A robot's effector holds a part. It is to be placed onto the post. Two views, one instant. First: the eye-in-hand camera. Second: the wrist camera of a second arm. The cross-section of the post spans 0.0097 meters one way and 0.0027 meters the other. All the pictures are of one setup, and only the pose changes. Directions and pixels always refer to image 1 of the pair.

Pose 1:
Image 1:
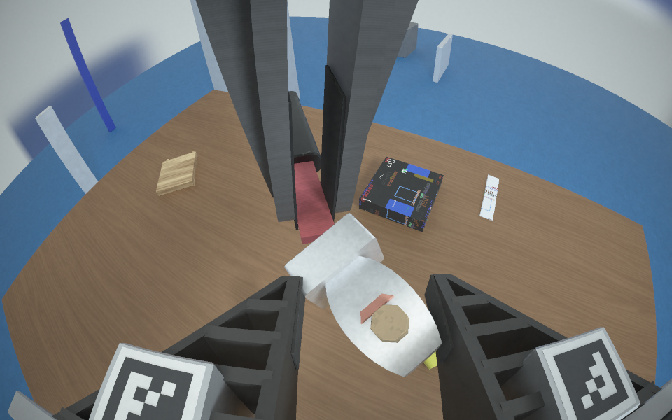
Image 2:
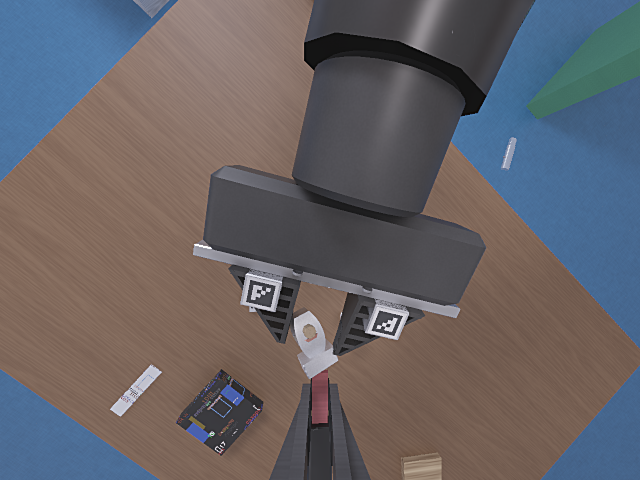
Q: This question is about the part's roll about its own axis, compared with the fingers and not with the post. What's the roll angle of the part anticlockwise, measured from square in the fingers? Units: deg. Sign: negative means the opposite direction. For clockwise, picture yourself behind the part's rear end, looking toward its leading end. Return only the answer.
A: 21
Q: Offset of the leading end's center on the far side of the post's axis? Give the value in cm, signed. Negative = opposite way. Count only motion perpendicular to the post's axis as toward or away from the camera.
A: -0.42
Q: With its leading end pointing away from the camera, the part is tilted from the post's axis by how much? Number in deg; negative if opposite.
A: -4
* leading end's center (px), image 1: (325, 249)
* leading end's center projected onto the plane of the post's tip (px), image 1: (318, 227)
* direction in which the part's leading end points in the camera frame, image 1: [-0.57, -0.57, 0.59]
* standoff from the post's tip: 0.77 cm

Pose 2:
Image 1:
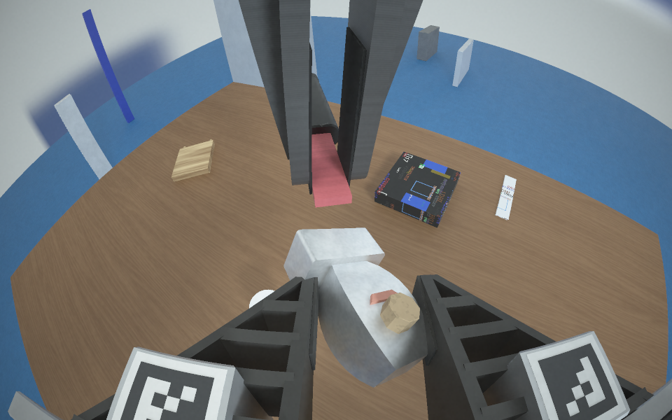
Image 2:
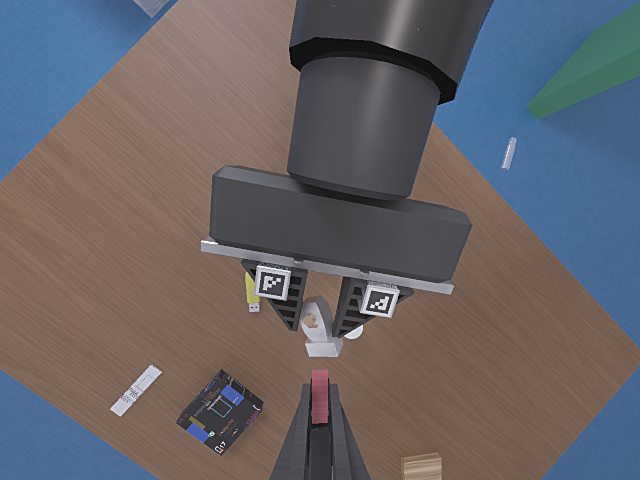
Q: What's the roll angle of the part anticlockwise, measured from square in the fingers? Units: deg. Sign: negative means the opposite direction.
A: -24
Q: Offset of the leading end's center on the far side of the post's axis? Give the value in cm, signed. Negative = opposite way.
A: 0.42
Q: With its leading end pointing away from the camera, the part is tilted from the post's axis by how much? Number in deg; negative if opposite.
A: -3
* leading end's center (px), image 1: (325, 246)
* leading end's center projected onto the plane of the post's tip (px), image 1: (319, 216)
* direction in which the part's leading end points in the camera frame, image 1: [-0.44, -0.61, 0.66]
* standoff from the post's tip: 1.08 cm

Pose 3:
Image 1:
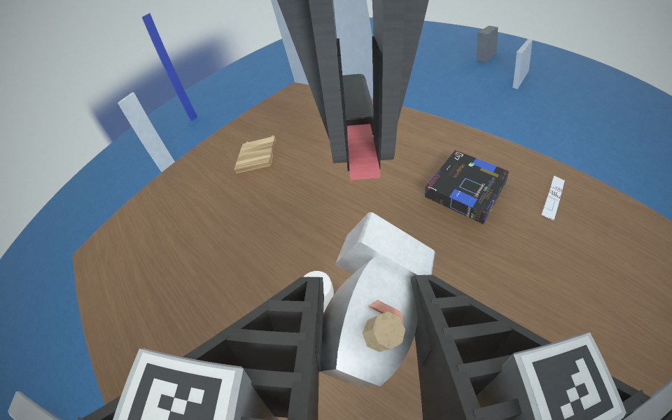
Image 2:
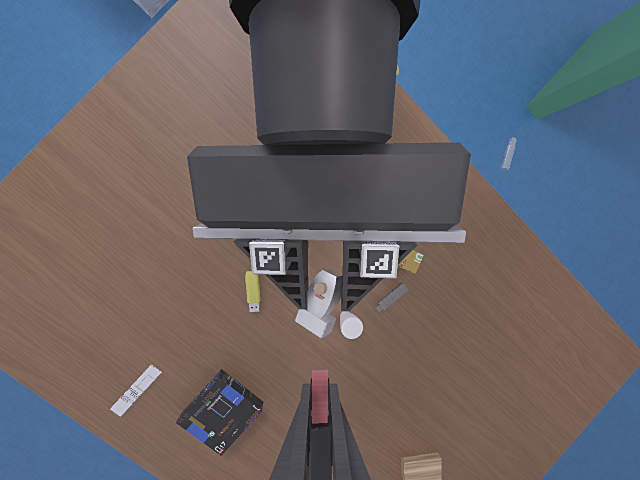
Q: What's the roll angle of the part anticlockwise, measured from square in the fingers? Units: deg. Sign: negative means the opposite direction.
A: -26
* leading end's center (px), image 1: (390, 243)
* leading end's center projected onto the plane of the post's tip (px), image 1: (378, 174)
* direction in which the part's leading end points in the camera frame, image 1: [0.32, -0.67, 0.67]
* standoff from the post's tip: 2.92 cm

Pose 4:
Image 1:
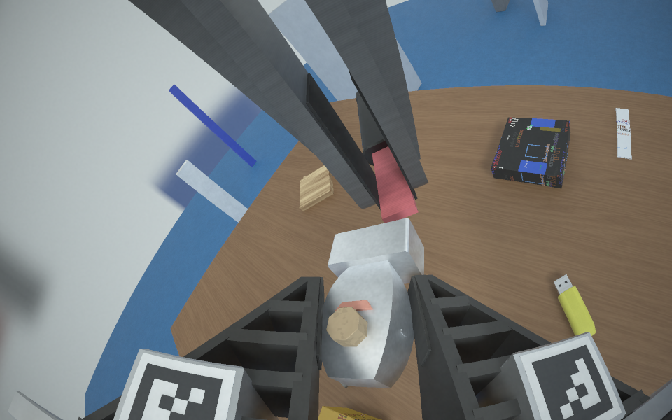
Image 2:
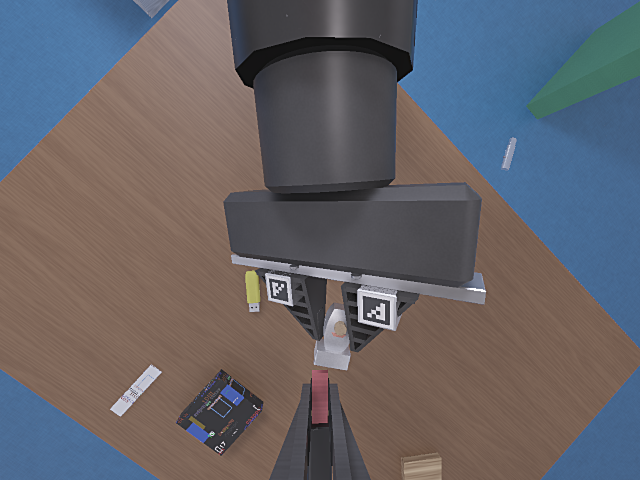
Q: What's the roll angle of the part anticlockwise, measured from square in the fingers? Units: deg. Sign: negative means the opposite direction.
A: 30
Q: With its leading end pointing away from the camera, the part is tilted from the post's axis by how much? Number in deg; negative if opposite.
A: -3
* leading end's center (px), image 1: (379, 241)
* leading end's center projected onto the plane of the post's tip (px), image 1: (376, 216)
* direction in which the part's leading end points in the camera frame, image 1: [0.18, -0.71, 0.68]
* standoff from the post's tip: 0.90 cm

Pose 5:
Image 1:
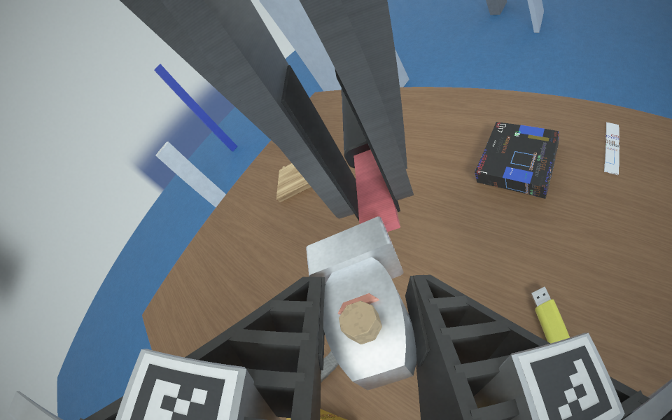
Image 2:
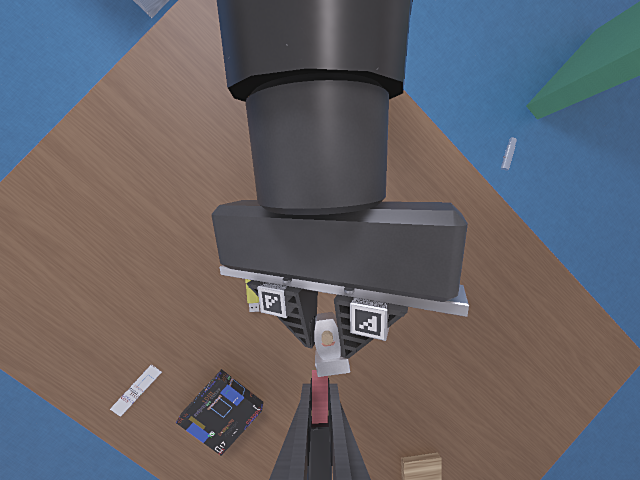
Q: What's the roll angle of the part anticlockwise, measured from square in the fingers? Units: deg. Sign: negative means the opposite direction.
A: 23
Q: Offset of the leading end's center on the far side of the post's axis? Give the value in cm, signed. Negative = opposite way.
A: 0.31
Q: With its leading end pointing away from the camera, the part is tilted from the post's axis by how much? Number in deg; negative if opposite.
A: 4
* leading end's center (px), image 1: (351, 246)
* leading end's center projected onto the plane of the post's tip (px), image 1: (350, 241)
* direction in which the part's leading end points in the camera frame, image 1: [-0.15, -0.60, 0.79]
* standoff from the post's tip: 0.18 cm

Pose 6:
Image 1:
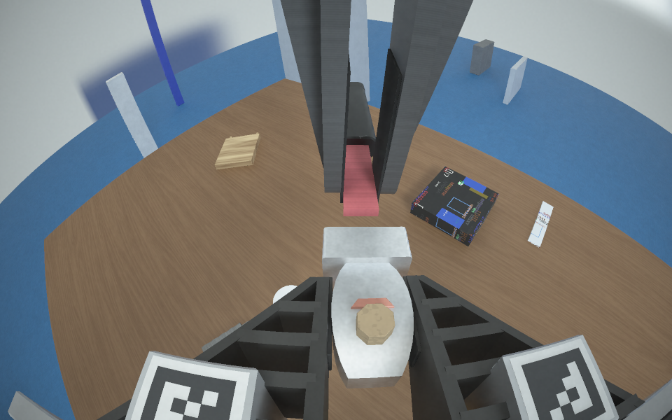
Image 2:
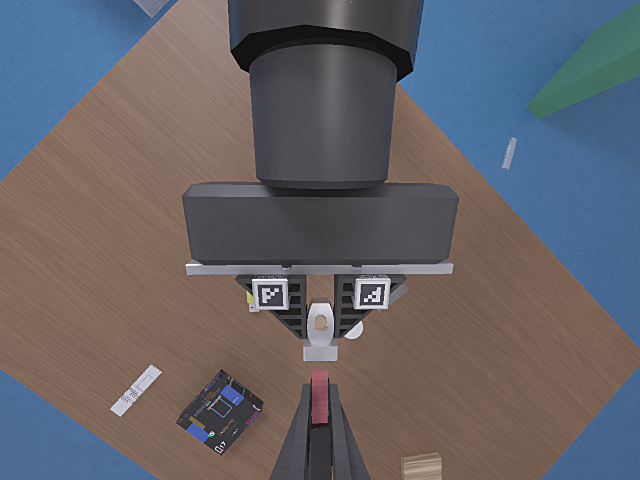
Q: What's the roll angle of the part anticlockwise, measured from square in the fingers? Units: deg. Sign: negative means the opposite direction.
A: 0
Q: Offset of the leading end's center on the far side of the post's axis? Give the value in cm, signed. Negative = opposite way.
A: 0.00
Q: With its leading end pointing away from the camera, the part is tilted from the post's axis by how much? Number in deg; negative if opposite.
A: 0
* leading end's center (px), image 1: (363, 243)
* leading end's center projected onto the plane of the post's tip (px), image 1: (361, 212)
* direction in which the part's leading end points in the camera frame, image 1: [0.00, -0.66, 0.75]
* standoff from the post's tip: 1.12 cm
